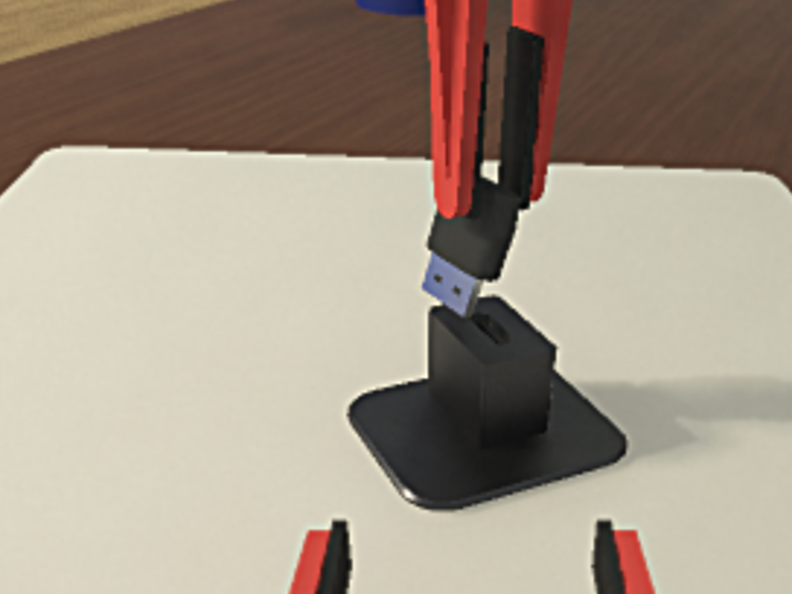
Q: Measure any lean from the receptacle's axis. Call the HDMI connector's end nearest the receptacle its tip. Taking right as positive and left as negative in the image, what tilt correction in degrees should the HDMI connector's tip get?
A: 15°

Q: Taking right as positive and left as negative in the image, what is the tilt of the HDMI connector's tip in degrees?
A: -15°

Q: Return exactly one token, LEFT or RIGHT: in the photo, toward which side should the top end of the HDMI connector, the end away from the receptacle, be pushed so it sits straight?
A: LEFT

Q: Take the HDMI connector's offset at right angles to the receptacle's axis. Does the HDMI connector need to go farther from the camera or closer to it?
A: Closer to the camera, by 4.5 mm.

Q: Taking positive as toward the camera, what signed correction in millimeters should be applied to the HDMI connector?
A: +4.5 mm

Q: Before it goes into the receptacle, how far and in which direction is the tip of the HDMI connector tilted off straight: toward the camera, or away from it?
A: 9° toward the camera

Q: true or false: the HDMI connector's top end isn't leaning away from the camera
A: false

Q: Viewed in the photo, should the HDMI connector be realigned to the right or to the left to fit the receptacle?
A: Right

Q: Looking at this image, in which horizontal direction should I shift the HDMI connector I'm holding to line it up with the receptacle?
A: To the right.
